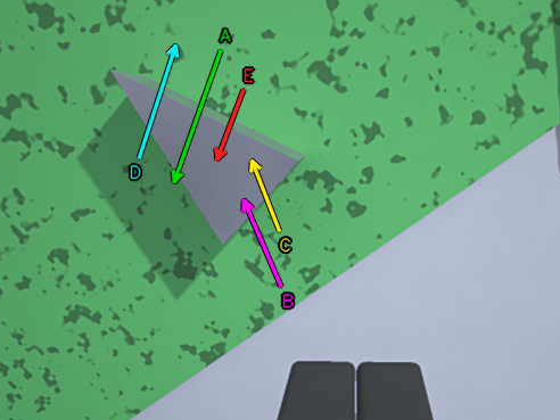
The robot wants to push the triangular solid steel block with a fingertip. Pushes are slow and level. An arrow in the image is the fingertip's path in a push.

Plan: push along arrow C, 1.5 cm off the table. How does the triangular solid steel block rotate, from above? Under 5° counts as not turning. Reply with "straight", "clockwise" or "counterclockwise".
counterclockwise
